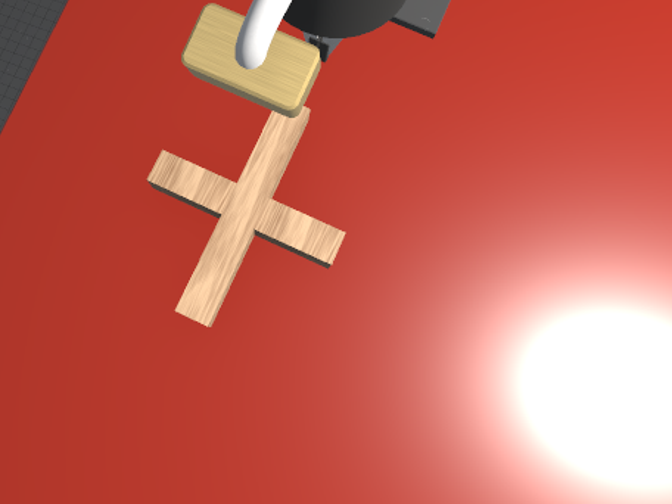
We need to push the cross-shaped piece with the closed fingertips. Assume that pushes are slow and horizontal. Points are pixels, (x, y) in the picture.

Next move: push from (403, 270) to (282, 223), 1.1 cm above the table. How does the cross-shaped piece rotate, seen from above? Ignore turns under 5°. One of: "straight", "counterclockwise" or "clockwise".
straight
